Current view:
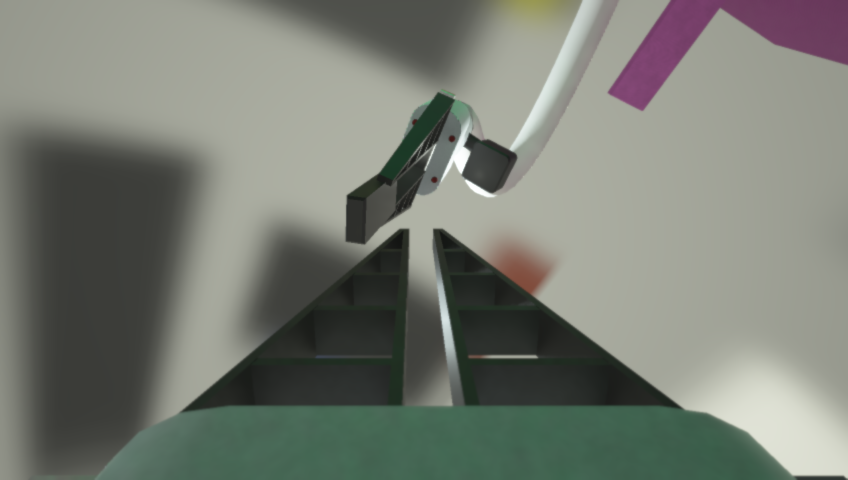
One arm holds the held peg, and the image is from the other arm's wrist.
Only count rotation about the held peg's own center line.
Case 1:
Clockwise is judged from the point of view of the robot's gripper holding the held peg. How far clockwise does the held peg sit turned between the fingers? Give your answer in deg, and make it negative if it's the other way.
+18
